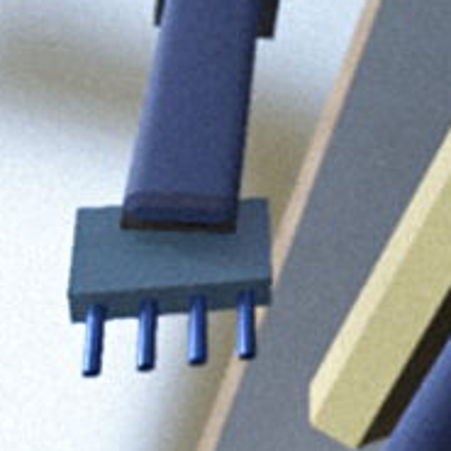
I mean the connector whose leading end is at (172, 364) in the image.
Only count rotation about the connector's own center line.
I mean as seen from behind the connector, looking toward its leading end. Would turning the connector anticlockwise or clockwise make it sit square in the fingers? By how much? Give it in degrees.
anticlockwise, 4°

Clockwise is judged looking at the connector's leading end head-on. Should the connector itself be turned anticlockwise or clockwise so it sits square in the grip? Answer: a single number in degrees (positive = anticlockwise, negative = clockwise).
-4

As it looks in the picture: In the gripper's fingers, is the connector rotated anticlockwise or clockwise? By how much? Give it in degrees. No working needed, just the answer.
anticlockwise, 4°
